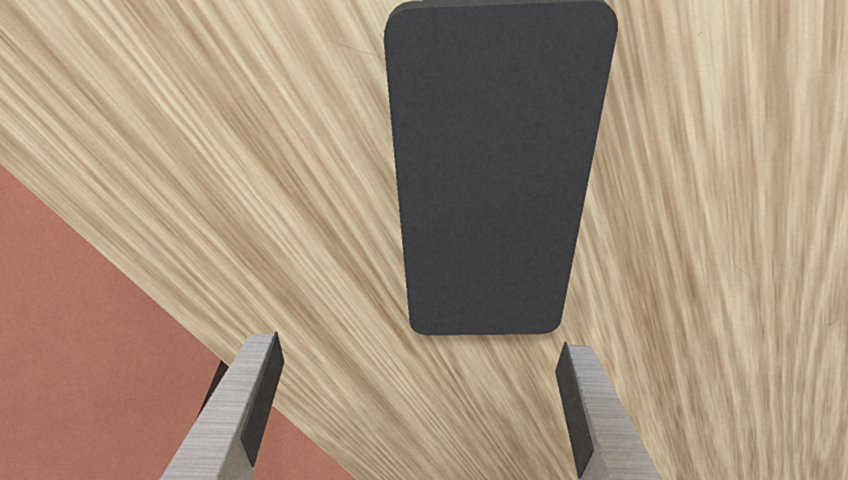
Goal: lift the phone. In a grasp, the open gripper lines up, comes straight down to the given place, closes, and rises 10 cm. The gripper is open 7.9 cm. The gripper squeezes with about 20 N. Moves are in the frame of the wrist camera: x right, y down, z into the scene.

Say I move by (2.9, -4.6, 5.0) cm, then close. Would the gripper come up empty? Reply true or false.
false

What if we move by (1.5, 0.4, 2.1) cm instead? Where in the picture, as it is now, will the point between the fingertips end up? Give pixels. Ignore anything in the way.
(466, 350)

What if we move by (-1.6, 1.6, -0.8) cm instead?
(362, 416)

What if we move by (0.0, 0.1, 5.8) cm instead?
(421, 322)
